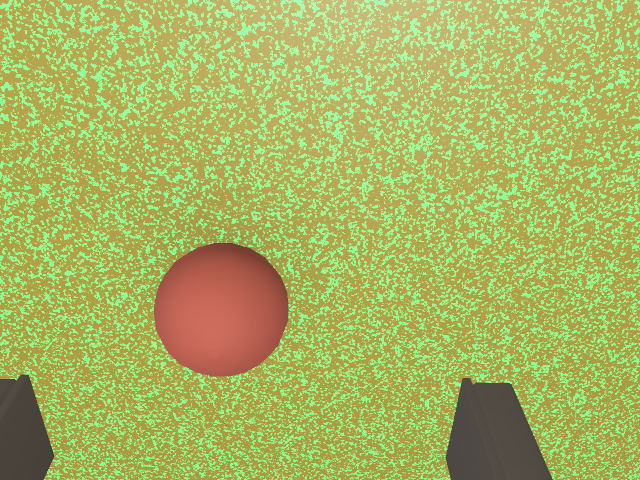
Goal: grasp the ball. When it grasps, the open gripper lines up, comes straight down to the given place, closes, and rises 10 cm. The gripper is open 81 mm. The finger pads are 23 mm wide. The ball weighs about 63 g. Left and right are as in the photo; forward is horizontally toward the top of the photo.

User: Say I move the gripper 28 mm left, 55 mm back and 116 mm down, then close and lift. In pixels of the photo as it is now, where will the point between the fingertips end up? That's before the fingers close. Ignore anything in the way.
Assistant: (217, 296)

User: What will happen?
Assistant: It's held firmly, and lifts cleanly.
